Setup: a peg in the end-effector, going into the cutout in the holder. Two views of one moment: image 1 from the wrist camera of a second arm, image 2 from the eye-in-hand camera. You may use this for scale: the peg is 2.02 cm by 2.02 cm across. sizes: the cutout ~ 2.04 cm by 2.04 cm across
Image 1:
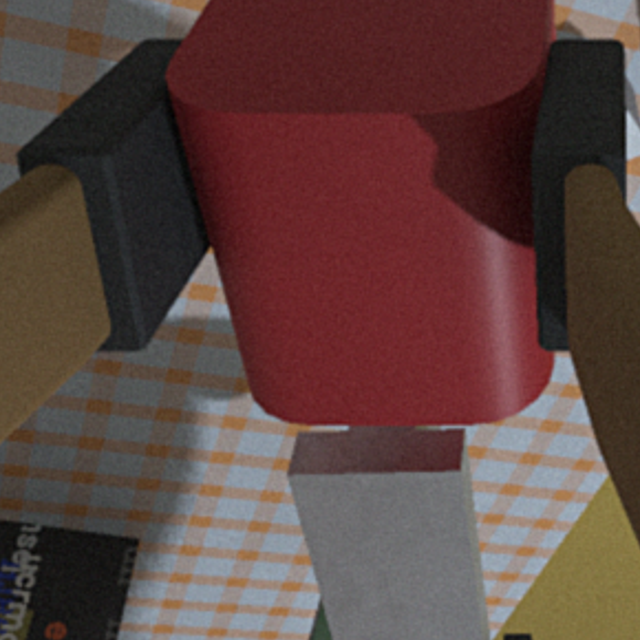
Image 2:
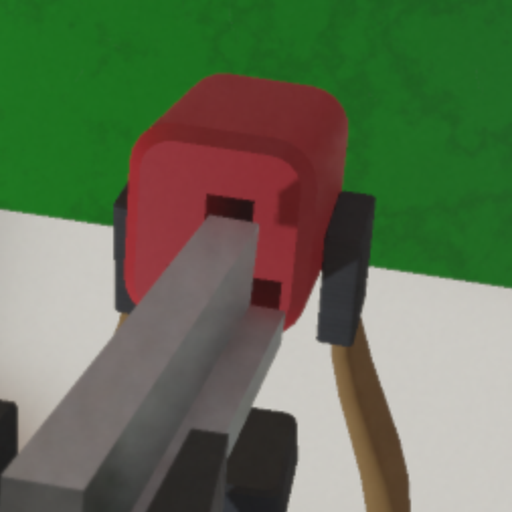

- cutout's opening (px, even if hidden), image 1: (399, 325)
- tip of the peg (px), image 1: (386, 402)
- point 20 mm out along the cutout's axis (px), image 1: (416, 439)
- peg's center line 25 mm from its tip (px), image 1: (407, 519)
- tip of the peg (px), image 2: (227, 277)
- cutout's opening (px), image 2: (226, 252)
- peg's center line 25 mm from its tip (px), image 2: (191, 333)
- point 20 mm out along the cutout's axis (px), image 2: (198, 294)
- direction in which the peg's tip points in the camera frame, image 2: [0.05, -0.34, 0.94]
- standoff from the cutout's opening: 15.2 mm
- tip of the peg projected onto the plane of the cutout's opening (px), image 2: (247, 245)
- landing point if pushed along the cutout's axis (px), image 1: (371, 314)
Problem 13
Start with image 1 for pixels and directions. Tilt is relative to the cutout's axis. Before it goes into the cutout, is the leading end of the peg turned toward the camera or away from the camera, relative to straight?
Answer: toward
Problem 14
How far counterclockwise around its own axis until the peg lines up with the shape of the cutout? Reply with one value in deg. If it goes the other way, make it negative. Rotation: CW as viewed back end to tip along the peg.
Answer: 2
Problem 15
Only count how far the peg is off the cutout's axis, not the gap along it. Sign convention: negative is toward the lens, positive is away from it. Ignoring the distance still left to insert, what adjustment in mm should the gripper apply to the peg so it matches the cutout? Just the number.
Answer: -2.7
